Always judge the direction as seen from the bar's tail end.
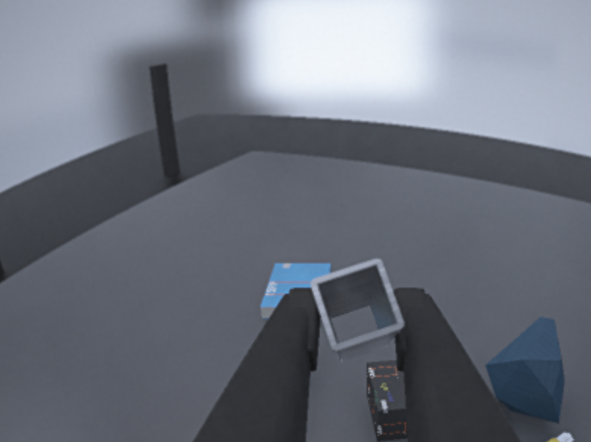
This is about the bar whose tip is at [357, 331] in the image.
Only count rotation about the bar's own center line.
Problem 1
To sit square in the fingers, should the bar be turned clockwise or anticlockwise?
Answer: Clockwise
